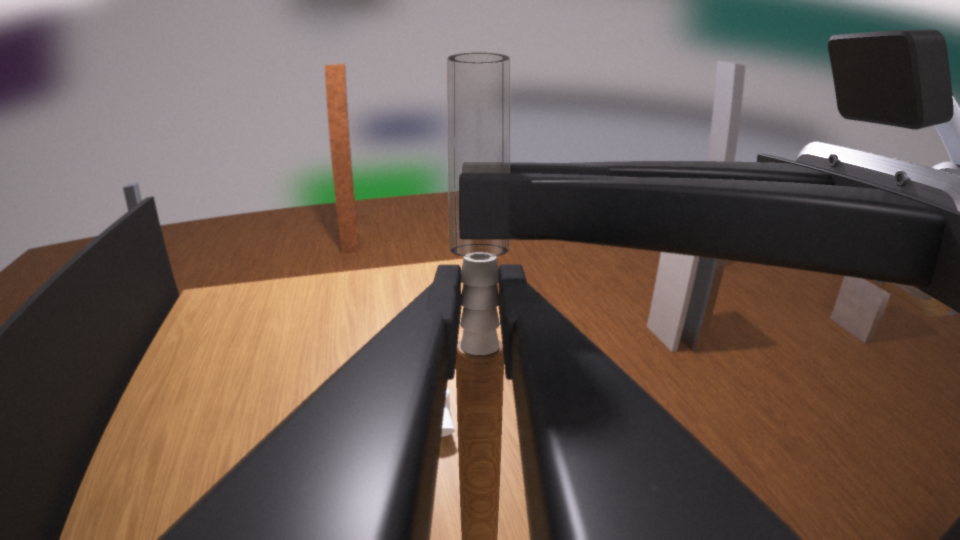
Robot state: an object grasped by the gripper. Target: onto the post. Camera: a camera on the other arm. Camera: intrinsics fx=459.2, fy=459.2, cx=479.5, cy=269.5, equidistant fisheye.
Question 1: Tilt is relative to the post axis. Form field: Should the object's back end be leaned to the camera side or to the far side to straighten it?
The back end should be leaned 3° to the camera side.
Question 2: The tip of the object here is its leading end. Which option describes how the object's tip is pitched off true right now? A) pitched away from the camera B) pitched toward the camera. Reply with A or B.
B
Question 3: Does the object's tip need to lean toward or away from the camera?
It needs to lean away from the camera.
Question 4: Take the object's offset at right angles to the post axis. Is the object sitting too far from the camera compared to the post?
No
